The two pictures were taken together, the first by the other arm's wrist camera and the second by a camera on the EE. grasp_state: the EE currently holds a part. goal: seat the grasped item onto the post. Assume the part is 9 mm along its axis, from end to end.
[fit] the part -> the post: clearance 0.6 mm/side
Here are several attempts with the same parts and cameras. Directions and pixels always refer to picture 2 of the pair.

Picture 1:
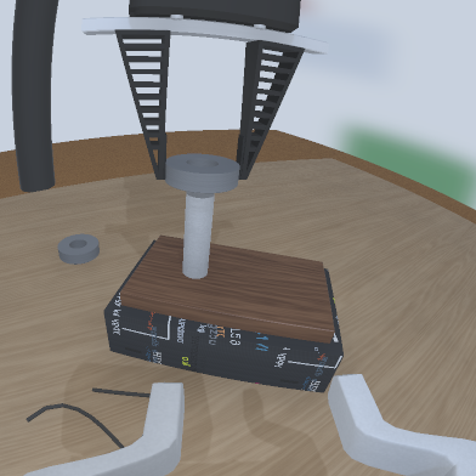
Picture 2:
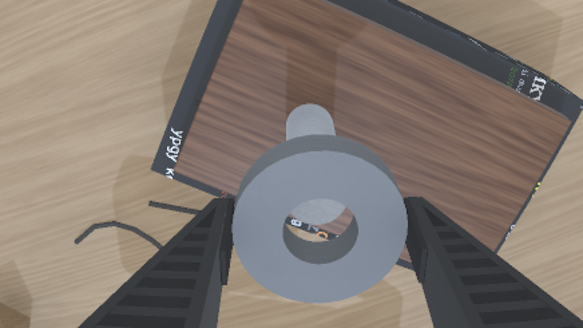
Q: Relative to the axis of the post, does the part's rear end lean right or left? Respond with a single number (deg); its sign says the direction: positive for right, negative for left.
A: 0.0
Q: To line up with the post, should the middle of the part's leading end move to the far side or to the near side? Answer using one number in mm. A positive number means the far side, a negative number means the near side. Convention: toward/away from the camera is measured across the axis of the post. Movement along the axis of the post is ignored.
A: 0
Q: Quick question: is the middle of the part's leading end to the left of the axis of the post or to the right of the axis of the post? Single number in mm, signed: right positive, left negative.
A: 0
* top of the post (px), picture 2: (316, 197)

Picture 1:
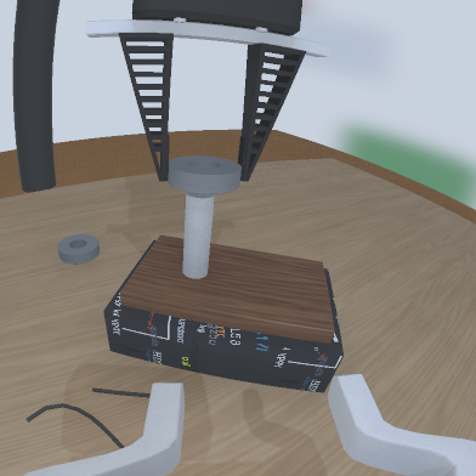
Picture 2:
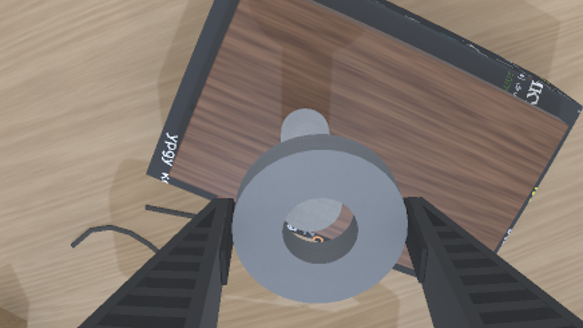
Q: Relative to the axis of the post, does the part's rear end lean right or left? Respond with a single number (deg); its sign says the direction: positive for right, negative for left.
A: -0.2
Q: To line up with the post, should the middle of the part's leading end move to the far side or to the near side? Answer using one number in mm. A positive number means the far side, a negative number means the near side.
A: 1
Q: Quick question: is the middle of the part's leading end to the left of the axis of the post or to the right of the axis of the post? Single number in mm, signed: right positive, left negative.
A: 2
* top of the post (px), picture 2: (310, 204)

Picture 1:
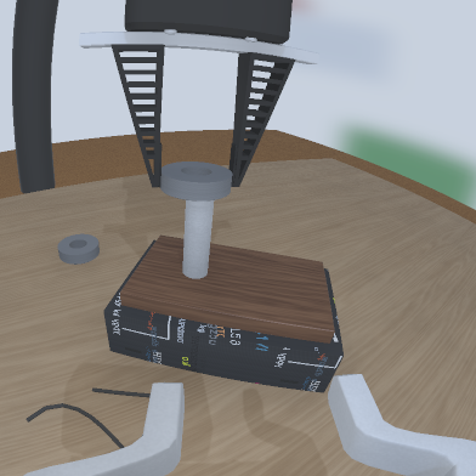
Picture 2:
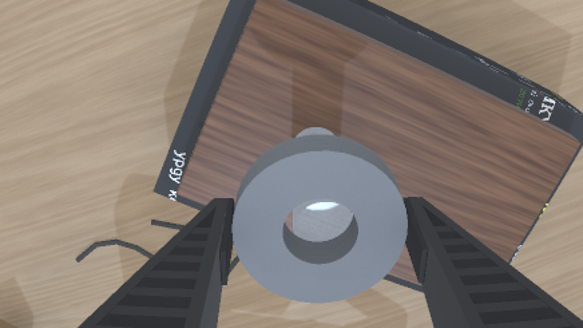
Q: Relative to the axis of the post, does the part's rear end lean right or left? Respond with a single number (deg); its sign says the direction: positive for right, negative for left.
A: 0.0
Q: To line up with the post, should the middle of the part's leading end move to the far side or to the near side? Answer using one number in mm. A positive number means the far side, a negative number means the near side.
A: 5
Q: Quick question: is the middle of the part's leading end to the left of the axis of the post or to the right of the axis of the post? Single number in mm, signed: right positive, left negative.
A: -1
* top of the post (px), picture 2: (324, 230)
